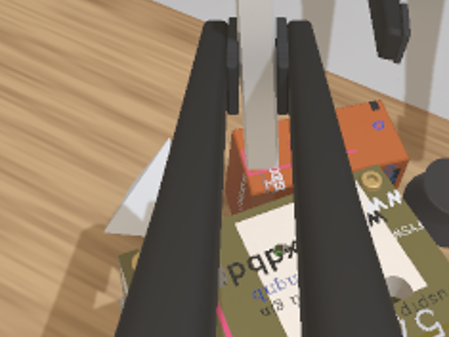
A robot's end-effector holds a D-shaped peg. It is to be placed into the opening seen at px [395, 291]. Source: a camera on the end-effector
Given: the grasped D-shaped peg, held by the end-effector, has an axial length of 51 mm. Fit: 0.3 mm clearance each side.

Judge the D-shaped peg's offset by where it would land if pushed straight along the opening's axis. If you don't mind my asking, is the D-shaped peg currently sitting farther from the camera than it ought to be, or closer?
farther
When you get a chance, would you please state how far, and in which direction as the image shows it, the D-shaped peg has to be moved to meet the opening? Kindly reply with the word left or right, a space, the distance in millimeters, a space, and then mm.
right 34.7 mm
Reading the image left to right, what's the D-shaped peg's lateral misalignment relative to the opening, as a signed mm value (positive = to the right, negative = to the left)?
-34.7 mm
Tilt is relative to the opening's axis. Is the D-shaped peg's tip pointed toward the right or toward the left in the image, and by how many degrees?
Toward the right, 2.0°
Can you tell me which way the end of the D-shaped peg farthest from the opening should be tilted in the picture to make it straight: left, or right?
Right
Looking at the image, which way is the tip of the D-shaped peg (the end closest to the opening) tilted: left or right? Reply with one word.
right
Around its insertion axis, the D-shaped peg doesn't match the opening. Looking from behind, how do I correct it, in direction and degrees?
Counter-clockwise by 23.0°
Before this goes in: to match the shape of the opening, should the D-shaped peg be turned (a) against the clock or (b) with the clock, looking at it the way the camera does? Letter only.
a
